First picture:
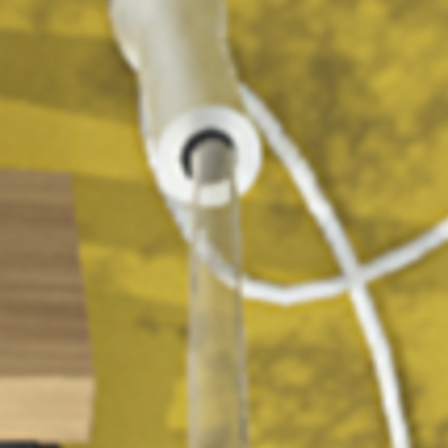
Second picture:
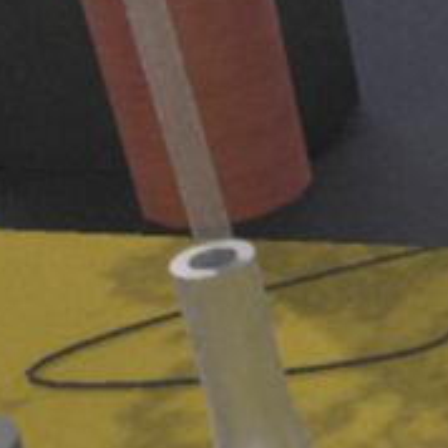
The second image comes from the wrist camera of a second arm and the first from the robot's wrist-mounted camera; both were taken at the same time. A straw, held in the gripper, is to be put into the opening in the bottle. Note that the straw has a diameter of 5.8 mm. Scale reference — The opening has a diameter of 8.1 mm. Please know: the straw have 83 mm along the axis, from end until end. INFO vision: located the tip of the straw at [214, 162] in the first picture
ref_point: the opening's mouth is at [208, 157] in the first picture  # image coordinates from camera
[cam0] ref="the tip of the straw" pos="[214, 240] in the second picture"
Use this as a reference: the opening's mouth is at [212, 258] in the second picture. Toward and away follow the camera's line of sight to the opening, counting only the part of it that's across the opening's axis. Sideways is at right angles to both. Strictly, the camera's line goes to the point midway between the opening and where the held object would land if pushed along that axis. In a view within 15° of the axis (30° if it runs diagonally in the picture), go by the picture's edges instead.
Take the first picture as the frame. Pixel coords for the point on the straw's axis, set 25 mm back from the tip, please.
[215, 259]
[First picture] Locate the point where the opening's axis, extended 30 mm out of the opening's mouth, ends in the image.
[243, 281]
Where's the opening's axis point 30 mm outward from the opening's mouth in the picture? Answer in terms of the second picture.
[172, 105]
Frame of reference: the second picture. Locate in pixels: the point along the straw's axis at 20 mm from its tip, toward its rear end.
[184, 136]
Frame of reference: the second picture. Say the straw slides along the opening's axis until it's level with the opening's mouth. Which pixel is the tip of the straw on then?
[218, 256]
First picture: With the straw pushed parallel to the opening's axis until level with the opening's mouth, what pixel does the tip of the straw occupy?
[210, 150]
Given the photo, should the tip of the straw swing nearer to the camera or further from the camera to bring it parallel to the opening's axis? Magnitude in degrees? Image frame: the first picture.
4° nearer
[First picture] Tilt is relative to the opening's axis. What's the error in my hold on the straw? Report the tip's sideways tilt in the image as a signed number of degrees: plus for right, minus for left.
7°
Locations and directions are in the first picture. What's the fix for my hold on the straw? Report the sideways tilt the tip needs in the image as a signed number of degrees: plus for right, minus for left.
-7°
